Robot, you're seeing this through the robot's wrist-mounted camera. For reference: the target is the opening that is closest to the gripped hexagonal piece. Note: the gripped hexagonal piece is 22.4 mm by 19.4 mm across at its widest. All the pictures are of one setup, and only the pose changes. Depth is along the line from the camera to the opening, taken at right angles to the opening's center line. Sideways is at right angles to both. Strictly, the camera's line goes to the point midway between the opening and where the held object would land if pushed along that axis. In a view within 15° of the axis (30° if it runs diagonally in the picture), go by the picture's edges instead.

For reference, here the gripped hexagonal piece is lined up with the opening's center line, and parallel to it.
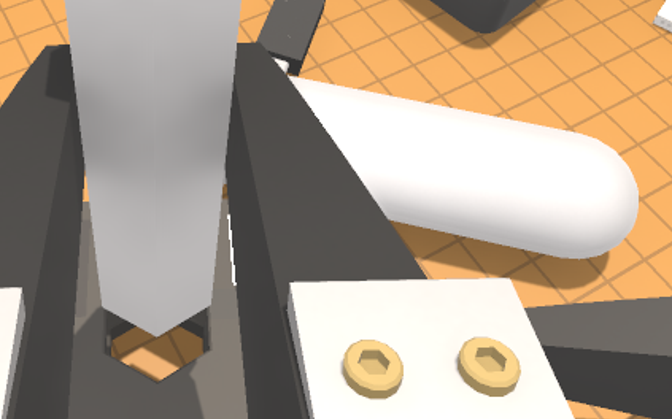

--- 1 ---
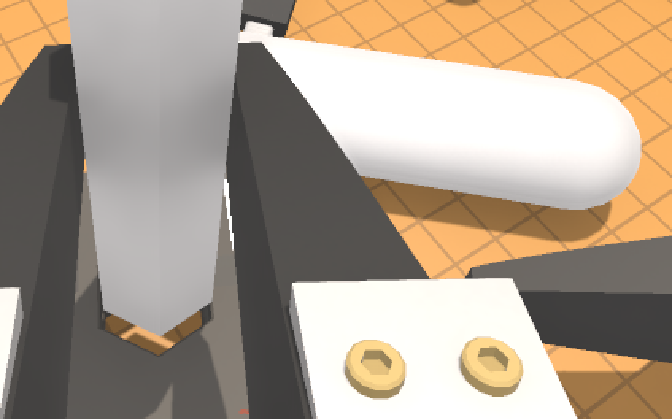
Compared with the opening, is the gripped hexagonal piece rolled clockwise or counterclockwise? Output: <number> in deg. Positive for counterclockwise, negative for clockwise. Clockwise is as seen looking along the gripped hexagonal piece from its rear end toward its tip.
0.0
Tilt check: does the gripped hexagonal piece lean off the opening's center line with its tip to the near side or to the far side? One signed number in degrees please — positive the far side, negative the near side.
0.0
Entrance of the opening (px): (154, 291)

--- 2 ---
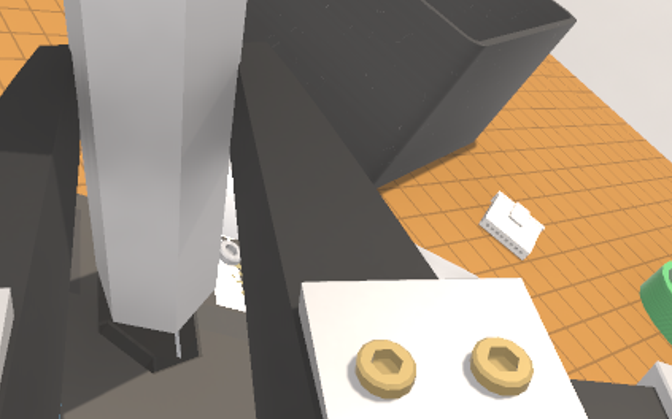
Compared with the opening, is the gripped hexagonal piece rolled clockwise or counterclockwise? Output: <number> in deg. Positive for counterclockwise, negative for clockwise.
17.7
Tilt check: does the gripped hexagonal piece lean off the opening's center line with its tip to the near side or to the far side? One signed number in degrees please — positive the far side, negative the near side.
27.5
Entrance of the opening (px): (149, 316)

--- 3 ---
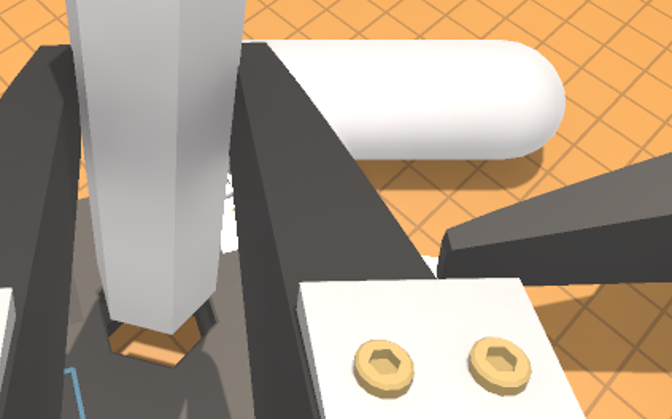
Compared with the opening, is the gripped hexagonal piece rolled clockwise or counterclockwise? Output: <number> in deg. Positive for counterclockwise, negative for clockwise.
0.0
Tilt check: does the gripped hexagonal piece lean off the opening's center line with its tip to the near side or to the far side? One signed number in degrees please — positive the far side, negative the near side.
-0.1
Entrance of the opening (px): (156, 306)
